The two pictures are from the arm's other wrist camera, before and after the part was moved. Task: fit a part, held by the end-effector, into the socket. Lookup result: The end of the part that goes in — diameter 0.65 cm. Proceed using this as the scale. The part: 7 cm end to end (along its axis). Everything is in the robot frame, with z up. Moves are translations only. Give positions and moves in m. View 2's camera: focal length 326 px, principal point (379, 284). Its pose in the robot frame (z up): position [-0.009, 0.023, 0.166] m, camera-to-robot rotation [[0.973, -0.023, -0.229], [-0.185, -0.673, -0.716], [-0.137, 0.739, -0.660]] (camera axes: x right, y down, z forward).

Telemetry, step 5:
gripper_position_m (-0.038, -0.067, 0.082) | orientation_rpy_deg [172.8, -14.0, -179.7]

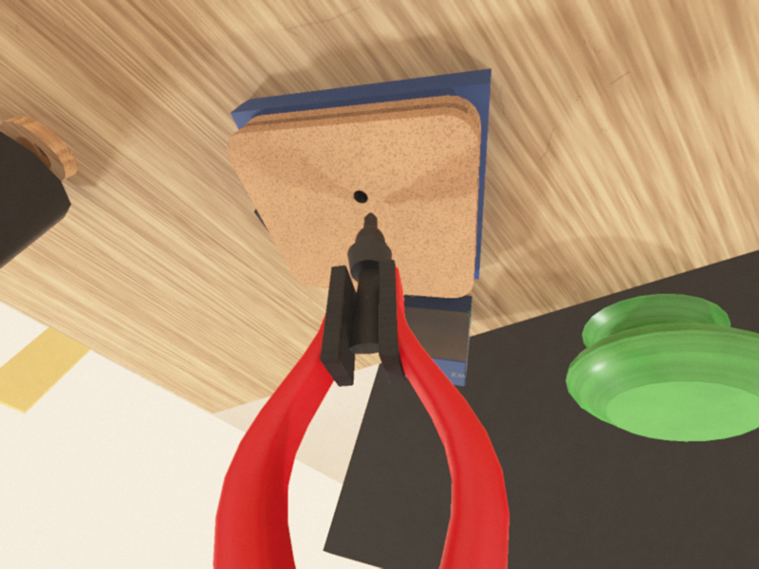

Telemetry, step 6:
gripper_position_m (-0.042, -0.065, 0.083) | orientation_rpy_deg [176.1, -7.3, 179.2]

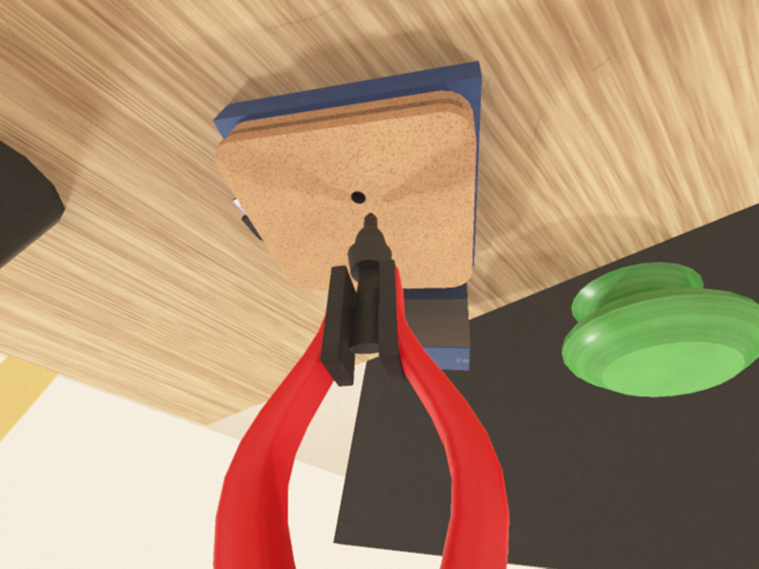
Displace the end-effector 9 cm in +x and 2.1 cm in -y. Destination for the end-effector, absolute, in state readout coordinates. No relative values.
(0.048, -0.086, 0.083)

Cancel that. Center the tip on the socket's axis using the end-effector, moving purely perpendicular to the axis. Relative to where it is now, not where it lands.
(-0.006, 0.005, 0.000)

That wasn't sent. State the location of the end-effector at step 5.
(-0.038, -0.067, 0.082)

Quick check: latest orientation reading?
[176.1, -7.3, 179.2]
